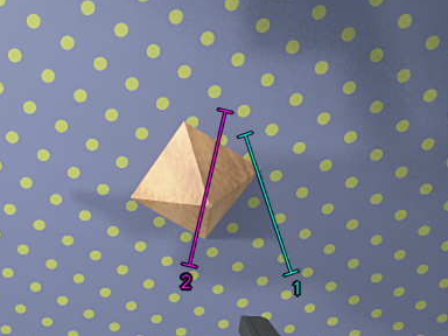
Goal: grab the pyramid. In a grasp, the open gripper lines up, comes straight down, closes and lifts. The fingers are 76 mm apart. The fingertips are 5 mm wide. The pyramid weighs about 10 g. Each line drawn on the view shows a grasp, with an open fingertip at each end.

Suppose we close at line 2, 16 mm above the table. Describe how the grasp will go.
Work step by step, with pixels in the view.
Open fingertips: (189, 265) and (225, 111)
Way in: clear.
The fingers overlap it by 8 mm from their tips.
They meet a corner or a slope.
That's too steep for friction to hold.
Answer: It slips out of the fingers as they lift.
